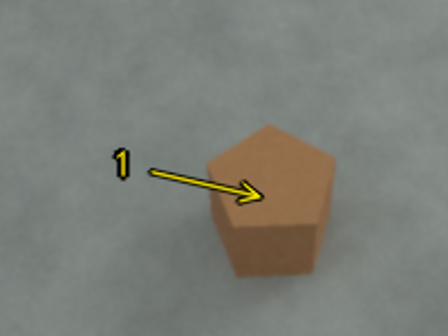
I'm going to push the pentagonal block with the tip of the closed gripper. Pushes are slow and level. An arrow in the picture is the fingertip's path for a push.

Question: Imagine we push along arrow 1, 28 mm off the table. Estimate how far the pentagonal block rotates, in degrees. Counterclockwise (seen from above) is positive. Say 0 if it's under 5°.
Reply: 0
